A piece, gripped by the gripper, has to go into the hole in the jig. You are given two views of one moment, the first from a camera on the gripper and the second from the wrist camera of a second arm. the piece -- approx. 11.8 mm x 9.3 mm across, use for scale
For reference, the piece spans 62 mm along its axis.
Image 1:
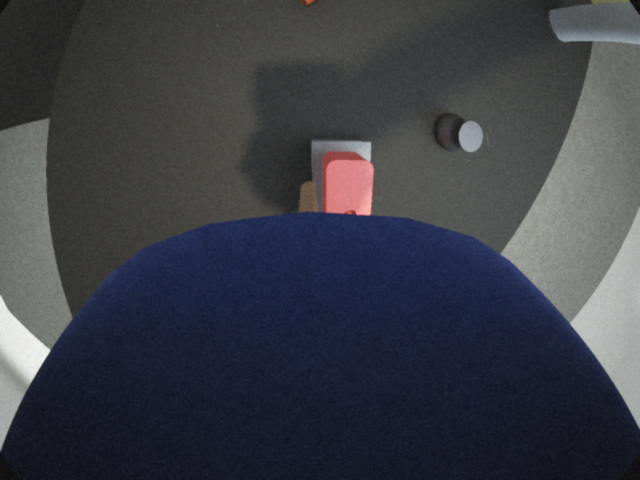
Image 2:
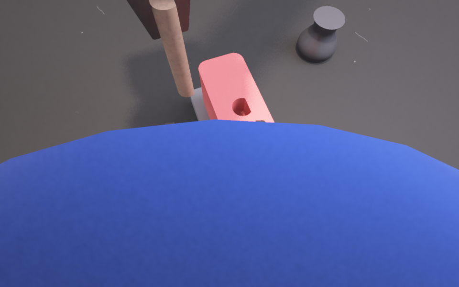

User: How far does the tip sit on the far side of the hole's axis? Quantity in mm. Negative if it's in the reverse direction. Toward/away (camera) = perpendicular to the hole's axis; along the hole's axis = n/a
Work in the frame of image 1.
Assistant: -28.8

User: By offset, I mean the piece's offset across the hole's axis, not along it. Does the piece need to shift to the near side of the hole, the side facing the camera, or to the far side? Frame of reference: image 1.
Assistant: far

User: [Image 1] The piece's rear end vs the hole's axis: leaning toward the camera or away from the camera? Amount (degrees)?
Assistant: 0°
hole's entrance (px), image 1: (350,218)
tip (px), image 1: (309,190)
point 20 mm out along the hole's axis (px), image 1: (355,231)
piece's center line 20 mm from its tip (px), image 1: (309,200)
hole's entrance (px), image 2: (242,106)
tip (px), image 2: (187,89)
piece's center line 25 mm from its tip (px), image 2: (180,62)
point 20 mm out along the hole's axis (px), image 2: (244,88)
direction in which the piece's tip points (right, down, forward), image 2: [-0.01, 0.36, 0.93]
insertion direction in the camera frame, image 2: [-0.01, 0.36, 0.93]
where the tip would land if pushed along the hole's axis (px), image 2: (187,91)
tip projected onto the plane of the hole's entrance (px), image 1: (309,189)

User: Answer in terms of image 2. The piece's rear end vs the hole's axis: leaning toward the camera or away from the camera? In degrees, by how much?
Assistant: 0°
